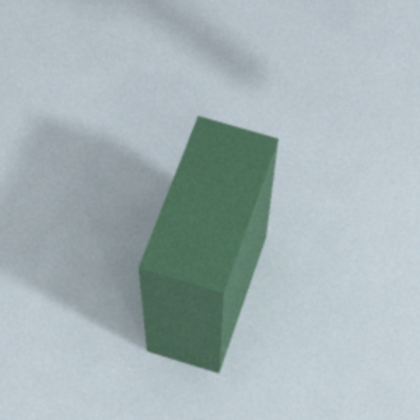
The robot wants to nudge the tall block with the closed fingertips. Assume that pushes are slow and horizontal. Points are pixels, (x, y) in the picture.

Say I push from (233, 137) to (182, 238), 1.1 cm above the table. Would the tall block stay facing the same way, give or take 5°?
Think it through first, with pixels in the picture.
In the picture, it goes mostly down.
The center of mass is at (209, 250). Projected to the push's height, it's at (208, 280).
The push's line passes left of the center of mass.
Pushing down, left of the center of mass, turns it counterclockwise.
Answer: No.
